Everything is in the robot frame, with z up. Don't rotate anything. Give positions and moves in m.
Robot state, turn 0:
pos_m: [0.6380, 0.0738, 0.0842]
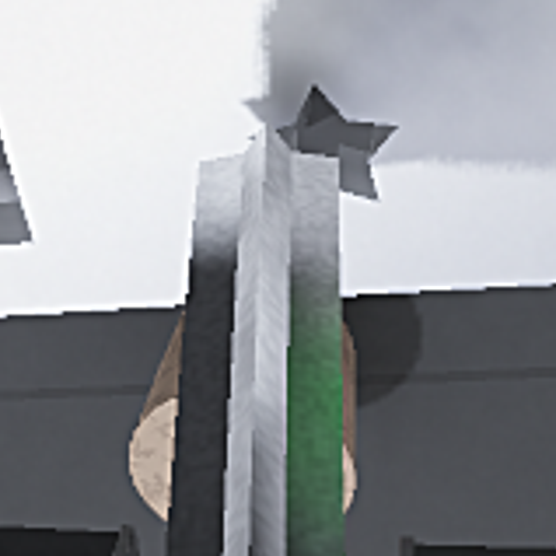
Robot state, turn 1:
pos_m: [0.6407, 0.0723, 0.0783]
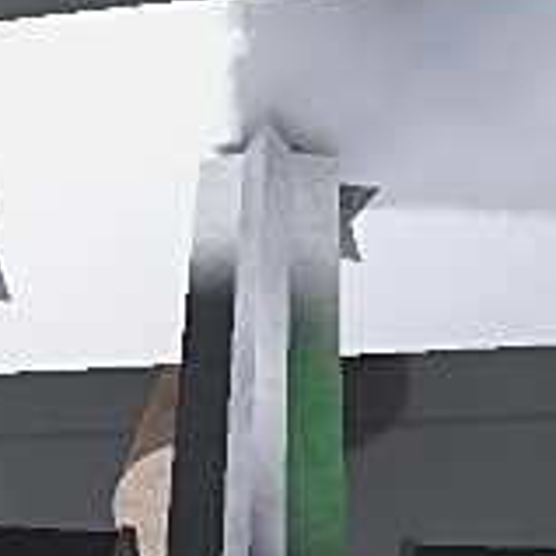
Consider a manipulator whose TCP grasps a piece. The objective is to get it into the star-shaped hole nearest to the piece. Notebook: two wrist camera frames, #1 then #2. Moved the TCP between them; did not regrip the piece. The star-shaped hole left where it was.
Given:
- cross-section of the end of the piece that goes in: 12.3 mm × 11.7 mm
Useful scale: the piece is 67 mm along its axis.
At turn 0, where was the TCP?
[0.6380, 0.0738, 0.0842]
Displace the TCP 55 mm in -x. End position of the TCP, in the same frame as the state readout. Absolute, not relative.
[0.5857, 0.0723, 0.0783]
